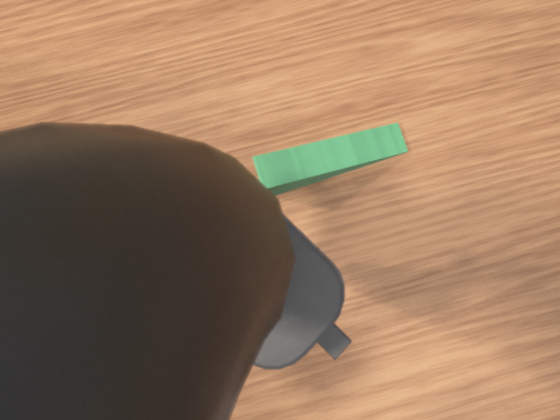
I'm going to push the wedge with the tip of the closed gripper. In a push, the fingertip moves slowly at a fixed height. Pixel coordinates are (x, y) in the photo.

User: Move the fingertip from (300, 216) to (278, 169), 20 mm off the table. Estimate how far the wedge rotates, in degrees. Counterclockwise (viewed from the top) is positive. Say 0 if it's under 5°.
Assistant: -25
